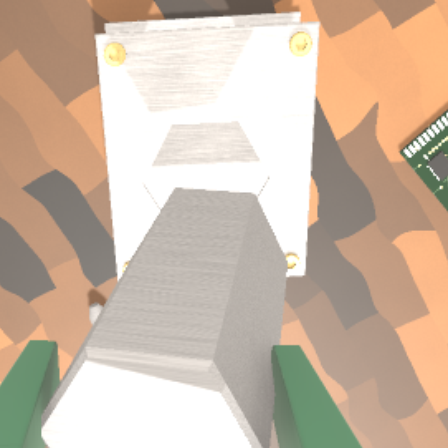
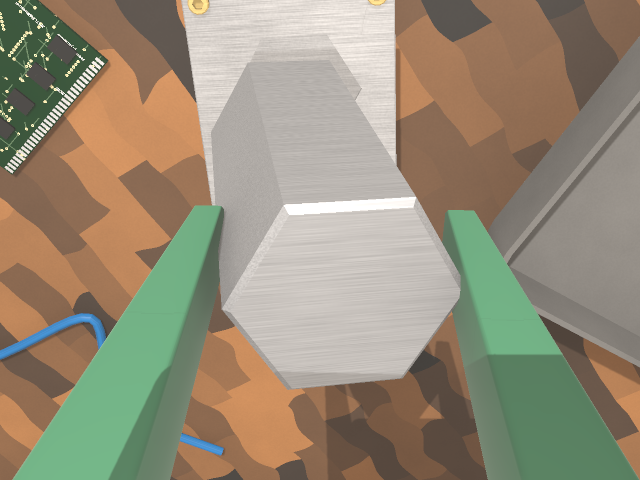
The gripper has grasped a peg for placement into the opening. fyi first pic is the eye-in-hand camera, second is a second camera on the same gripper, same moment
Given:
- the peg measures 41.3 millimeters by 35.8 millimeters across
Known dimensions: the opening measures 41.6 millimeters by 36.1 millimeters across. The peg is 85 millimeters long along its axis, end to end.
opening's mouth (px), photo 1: (206, 180)
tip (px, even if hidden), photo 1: (211, 253)
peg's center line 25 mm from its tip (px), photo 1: (198, 293)
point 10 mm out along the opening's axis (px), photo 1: (207, 189)
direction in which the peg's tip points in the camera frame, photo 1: [0.19, -0.53, 0.83]
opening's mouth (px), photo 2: (298, 91)
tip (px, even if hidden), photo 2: (289, 127)
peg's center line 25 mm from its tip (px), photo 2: (301, 162)
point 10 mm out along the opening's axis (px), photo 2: (296, 101)
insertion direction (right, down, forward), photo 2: [0.01, -0.50, 0.87]
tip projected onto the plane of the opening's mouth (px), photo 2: (298, 73)
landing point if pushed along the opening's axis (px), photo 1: (204, 199)
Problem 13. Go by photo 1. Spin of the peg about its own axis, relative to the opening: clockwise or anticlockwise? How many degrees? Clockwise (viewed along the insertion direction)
4° clockwise
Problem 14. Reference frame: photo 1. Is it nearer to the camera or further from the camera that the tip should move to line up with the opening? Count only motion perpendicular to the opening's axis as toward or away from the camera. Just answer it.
nearer
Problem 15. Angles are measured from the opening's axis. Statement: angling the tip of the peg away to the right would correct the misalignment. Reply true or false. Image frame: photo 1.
false
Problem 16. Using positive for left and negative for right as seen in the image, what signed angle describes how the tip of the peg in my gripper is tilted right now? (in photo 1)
-10°
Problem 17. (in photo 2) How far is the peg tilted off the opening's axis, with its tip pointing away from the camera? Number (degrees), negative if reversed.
3
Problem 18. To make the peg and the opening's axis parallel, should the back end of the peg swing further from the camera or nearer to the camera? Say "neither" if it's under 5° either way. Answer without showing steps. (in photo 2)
neither
